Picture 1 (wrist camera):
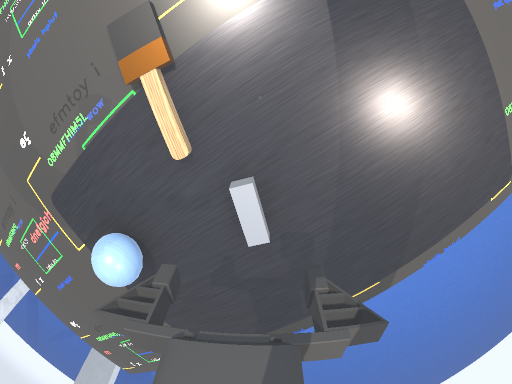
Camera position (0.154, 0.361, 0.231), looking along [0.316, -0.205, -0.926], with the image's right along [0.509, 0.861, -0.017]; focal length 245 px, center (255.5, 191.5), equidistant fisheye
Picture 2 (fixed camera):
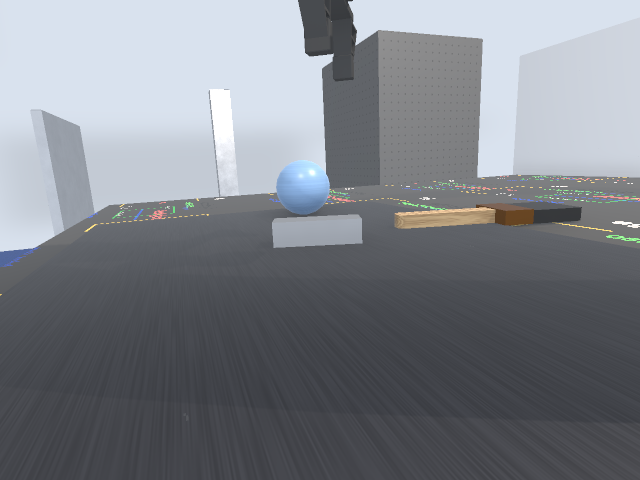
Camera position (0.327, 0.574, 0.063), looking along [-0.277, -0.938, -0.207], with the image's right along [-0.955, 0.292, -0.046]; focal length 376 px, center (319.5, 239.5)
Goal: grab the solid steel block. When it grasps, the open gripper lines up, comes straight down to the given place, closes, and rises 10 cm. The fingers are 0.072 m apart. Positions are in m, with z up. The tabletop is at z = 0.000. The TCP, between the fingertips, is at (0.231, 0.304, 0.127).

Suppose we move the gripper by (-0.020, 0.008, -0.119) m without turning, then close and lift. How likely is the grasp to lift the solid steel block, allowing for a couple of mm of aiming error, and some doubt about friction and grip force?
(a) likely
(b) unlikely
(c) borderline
b

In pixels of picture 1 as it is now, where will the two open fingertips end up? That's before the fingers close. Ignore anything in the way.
(209, 175) and (283, 176)
